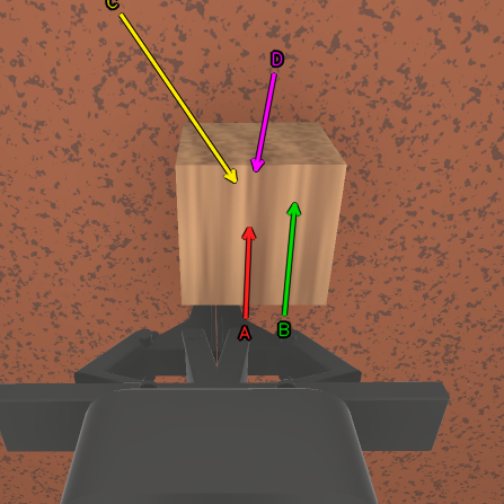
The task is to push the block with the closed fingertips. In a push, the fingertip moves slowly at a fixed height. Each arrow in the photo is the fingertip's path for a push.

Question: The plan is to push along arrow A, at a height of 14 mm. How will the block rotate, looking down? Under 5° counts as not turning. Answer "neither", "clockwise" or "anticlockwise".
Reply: neither
